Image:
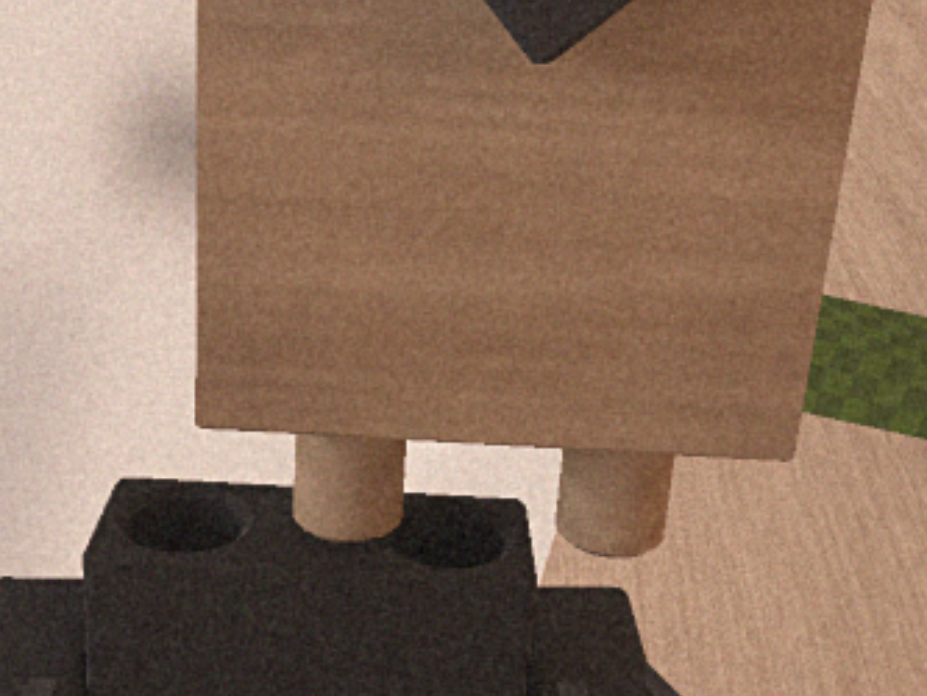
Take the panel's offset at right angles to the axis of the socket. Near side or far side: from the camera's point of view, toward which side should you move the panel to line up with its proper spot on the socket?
Near side
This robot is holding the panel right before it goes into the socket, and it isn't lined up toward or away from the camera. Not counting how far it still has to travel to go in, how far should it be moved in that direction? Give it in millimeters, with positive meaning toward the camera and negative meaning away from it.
+1 mm
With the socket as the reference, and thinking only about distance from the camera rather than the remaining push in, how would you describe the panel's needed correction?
Closer to the camera
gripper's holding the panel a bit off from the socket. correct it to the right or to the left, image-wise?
to the left
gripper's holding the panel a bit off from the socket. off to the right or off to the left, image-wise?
to the right
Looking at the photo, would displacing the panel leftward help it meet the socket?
Yes
